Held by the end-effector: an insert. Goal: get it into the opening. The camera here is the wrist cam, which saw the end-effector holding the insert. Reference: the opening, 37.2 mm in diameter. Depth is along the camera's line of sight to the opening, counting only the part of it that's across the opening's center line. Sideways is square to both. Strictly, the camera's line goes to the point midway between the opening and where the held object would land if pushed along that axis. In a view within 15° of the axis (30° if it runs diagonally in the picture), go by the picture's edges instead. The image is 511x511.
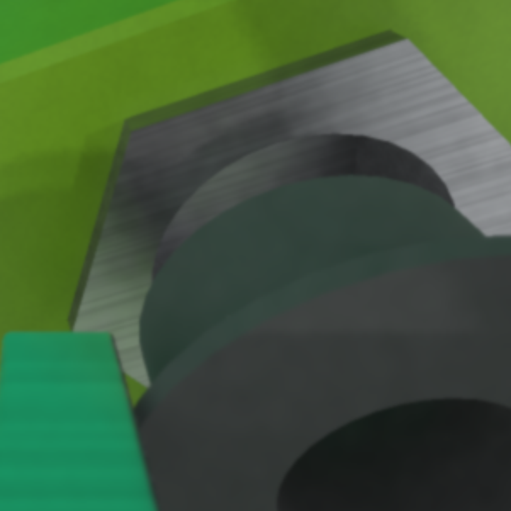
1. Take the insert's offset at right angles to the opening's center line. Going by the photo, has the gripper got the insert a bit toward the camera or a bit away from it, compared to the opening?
A bit toward the camera, 7.1 mm.
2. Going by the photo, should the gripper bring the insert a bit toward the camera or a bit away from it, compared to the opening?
A bit away from the camera, 7.1 mm.
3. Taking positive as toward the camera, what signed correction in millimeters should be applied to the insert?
-7.1 mm
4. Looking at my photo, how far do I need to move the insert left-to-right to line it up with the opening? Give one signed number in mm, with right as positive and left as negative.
+2.5 mm
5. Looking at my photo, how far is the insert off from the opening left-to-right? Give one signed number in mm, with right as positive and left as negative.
-2.5 mm
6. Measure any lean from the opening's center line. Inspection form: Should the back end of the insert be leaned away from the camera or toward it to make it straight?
The back end should be leaned 2.8° toward the camera.
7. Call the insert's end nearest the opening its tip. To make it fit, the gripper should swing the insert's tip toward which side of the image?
Left
